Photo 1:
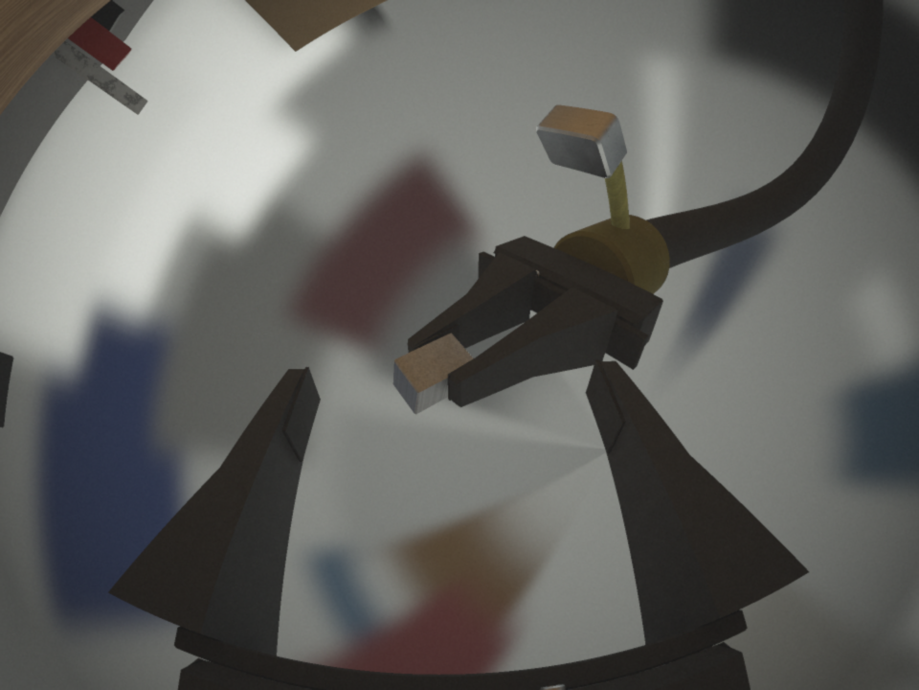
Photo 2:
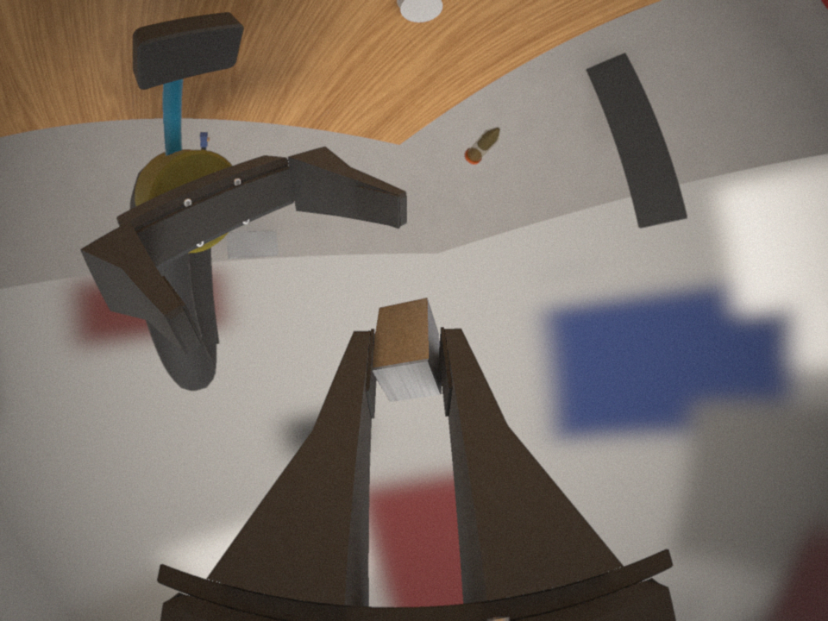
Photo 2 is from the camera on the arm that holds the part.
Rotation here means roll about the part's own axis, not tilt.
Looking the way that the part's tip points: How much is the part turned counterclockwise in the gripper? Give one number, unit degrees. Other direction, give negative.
15
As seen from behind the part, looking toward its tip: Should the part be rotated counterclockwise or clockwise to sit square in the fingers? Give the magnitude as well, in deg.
Clockwise, 15 degrees
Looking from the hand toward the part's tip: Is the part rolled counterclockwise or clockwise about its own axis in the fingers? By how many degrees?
Counterclockwise, 15 degrees
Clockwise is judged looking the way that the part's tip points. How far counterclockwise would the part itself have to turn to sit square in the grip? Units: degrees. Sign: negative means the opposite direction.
-15
